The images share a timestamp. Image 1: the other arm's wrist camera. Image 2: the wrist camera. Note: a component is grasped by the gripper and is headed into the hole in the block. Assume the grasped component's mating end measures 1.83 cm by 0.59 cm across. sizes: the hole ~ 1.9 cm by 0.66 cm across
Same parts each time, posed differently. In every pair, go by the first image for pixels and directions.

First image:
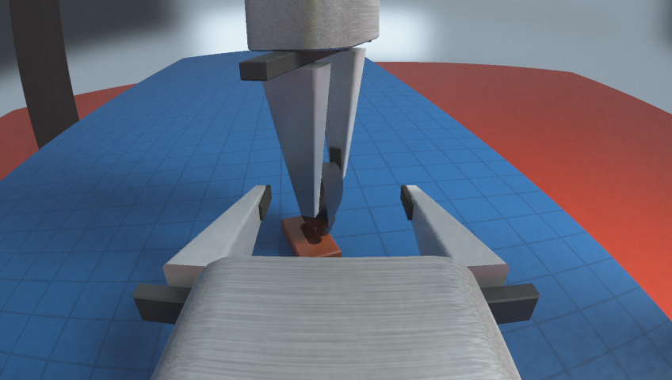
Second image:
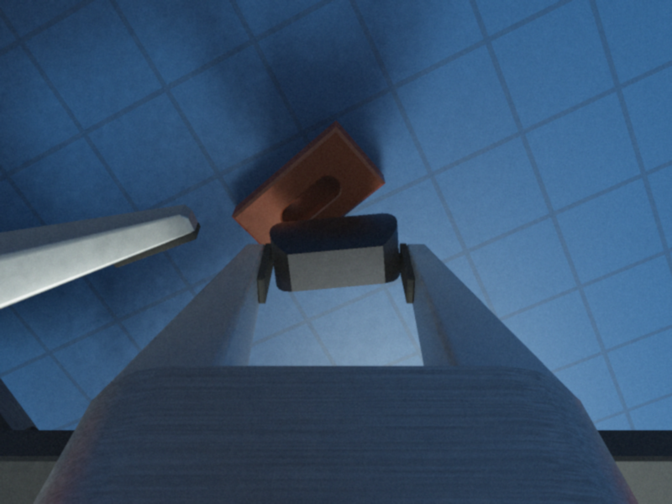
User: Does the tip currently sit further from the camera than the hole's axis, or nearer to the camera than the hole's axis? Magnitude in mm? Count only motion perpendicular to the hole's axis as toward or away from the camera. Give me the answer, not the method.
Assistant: Further, 3 mm

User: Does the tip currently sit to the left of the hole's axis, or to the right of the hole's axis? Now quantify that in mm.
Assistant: Right, 8 mm

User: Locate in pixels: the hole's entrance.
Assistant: x=310, y=233

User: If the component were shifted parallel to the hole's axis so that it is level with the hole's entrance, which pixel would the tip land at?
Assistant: x=326, y=228

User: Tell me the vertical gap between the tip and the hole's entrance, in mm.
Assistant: 1 mm

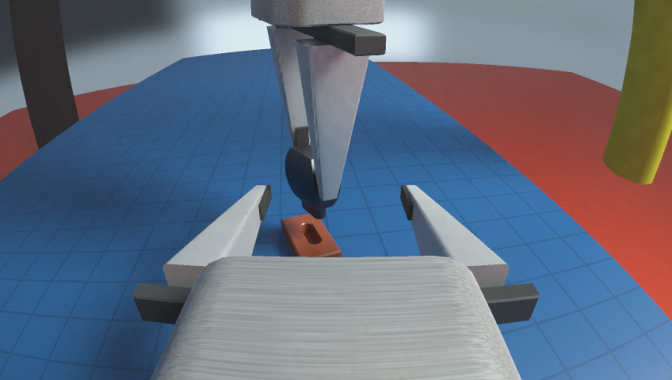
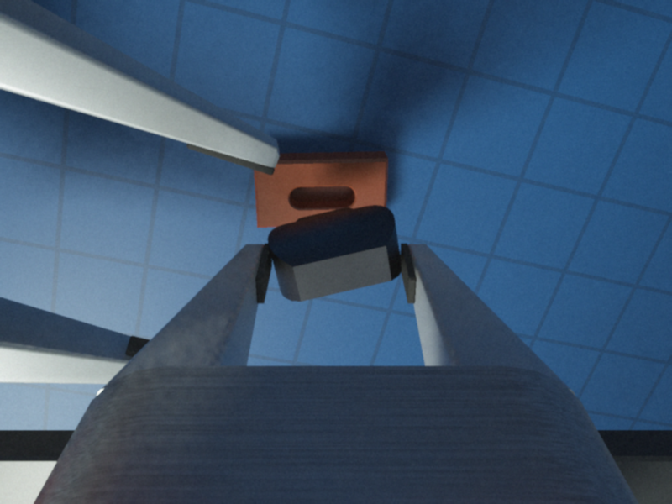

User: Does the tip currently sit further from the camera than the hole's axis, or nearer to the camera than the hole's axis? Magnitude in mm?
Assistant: Further, 1 mm

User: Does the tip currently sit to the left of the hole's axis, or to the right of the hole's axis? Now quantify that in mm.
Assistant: Right, 2 mm

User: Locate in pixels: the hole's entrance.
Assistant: x=310, y=233

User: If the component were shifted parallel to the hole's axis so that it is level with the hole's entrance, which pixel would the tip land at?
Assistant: x=315, y=231

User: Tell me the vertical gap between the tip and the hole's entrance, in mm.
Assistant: 12 mm

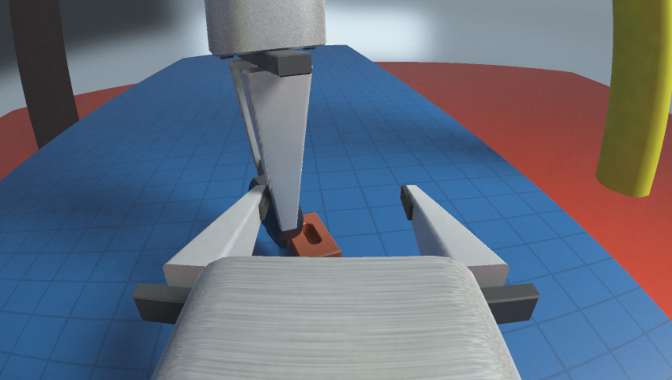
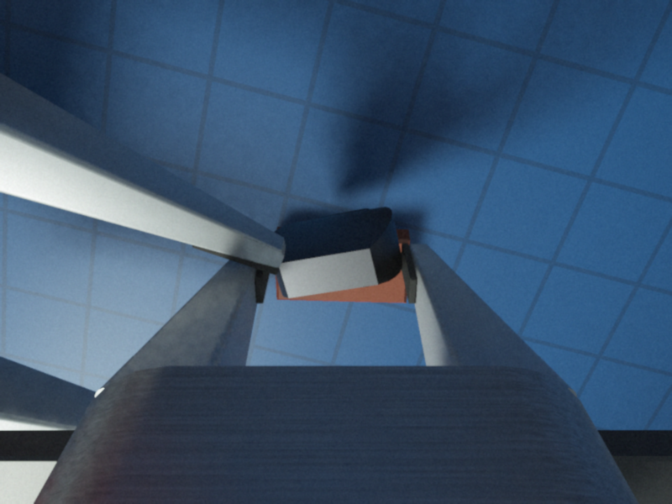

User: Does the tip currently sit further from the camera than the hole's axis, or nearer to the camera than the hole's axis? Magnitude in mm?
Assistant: Nearer, 3 mm

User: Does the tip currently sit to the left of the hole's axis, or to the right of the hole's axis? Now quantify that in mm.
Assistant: Left, 17 mm

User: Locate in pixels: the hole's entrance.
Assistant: x=310, y=233

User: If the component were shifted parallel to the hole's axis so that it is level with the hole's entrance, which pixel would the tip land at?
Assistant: x=278, y=239

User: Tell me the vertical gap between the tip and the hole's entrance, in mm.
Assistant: 1 mm

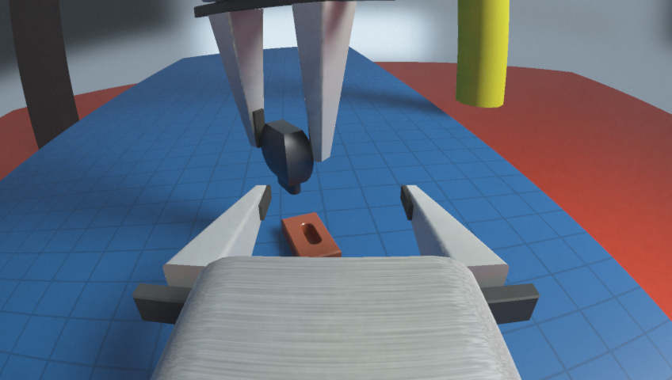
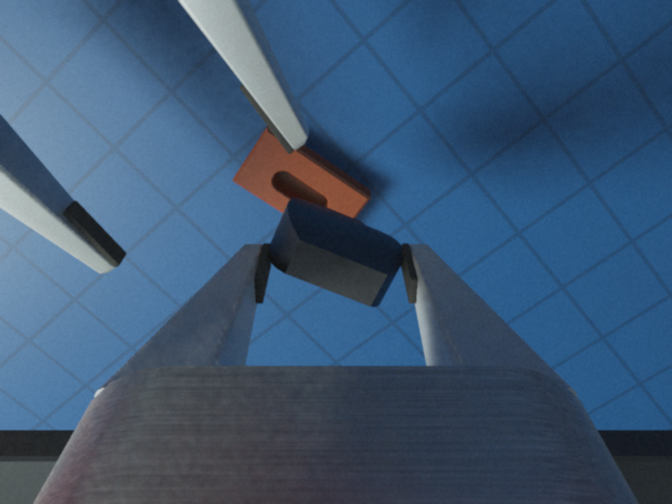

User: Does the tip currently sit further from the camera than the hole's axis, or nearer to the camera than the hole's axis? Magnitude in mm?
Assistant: Further, 7 mm

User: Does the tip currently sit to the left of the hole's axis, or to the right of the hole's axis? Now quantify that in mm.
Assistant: Left, 9 mm

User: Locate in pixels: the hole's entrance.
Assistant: x=310, y=233

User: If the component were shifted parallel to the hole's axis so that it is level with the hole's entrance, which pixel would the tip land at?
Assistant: x=293, y=226

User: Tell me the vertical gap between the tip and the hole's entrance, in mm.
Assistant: 23 mm
